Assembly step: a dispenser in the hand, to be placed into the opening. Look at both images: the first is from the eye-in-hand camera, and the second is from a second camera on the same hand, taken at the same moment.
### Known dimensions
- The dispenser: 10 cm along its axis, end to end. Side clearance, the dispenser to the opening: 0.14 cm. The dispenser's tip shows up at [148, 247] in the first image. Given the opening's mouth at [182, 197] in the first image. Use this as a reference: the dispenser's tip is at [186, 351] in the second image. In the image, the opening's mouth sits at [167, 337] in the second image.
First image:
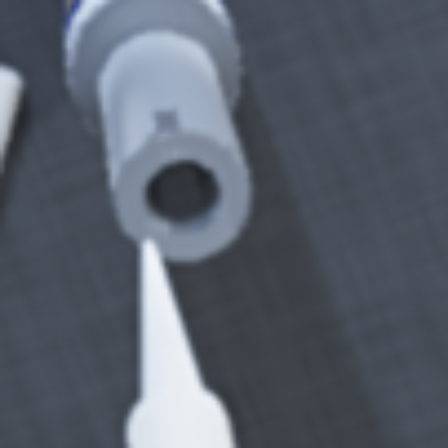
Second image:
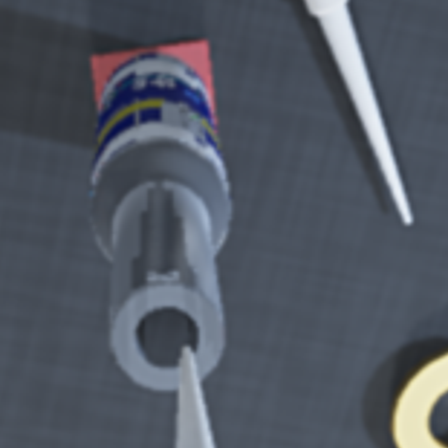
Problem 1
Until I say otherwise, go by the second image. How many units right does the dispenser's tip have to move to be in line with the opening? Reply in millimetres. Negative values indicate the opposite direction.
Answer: -2

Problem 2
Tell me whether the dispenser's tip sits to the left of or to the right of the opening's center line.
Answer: right

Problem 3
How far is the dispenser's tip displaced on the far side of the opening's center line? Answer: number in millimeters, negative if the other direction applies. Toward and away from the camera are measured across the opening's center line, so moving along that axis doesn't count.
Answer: -4

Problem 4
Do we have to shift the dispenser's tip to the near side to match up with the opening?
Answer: no

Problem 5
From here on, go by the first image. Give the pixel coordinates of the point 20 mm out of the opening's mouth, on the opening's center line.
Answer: [195, 256]

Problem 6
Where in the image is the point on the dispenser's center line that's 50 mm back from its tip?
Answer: [179, 442]

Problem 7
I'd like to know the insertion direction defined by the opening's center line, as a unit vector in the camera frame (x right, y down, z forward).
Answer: [0.00, -0.27, 0.96]

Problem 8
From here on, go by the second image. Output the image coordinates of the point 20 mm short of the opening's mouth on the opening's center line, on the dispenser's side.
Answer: [170, 399]

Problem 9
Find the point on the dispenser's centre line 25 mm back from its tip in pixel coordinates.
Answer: [193, 439]

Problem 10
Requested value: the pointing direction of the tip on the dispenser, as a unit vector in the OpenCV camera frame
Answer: [-0.01, -0.50, 0.87]

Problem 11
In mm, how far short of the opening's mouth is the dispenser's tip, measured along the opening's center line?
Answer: 15 mm

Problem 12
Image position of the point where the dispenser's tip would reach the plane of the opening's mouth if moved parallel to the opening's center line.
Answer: [182, 307]

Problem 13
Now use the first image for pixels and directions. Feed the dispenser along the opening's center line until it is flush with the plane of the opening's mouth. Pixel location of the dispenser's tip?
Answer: [141, 203]

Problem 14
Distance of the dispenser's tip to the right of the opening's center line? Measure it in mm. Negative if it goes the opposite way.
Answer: -4
